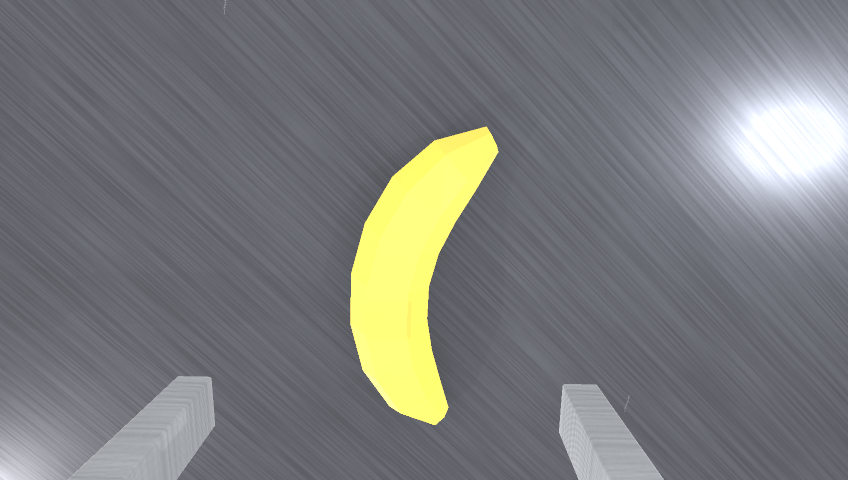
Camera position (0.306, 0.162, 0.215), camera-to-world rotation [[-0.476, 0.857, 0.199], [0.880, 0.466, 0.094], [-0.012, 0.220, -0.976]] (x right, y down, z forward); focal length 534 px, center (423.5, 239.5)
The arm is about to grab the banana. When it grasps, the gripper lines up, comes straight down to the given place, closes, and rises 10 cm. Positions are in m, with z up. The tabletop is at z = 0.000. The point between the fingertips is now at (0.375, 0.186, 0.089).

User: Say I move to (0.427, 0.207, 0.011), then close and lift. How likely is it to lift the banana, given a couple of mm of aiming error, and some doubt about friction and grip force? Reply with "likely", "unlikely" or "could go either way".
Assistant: unlikely
